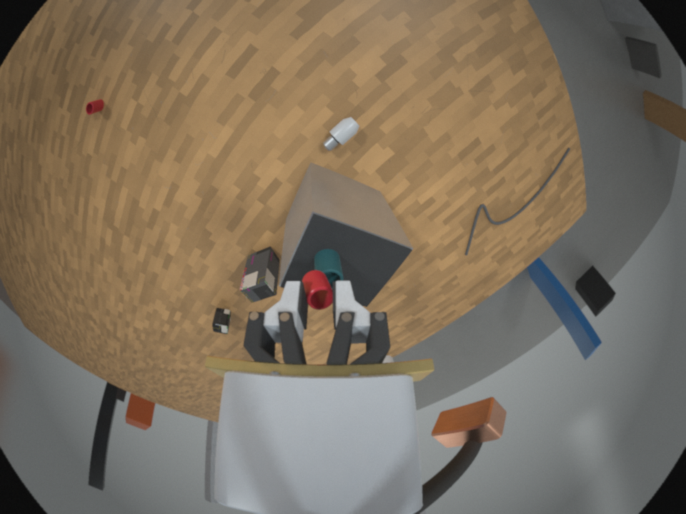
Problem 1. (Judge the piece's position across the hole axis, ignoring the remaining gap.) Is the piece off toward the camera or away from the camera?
toward the camera
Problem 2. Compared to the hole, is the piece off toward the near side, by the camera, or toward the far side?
Toward the near side, 13.7 mm.
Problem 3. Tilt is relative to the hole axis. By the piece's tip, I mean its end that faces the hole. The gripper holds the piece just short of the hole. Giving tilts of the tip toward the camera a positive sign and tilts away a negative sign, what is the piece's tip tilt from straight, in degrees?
-14°
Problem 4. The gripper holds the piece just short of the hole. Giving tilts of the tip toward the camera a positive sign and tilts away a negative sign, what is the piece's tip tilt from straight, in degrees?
-14°
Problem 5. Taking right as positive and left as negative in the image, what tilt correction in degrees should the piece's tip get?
9°
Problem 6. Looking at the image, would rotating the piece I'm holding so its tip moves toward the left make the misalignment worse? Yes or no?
Yes
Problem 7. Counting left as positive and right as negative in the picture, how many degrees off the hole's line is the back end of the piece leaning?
-9°
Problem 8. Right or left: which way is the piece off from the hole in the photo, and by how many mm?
Left, 9.6 mm
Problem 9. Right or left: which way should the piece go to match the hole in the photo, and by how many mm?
Right, 9.6 mm
